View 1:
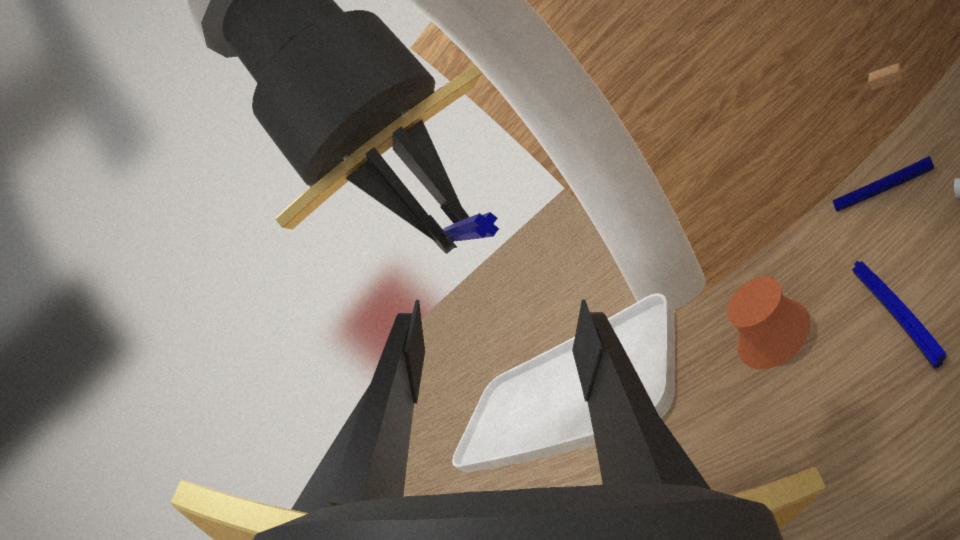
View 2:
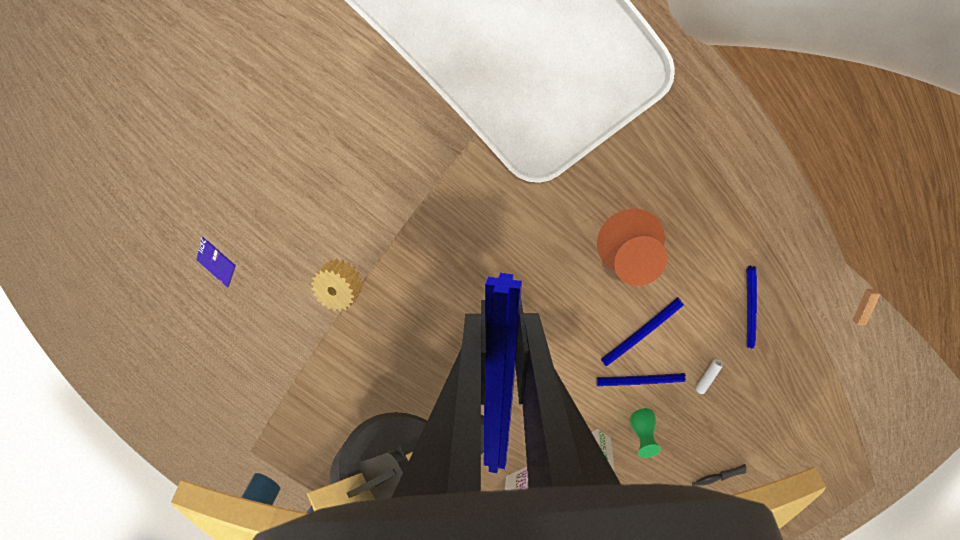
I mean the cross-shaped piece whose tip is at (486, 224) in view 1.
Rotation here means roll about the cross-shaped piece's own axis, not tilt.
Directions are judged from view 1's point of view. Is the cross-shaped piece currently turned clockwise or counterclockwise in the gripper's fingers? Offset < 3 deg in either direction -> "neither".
counterclockwise

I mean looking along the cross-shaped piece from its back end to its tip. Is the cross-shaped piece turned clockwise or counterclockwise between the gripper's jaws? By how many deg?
clockwise, 13 deg

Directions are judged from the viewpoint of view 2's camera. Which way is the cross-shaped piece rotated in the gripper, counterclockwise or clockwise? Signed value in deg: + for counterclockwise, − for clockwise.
-13

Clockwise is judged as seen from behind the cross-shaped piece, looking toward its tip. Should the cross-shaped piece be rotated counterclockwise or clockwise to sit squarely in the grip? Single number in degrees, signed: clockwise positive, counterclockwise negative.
-13
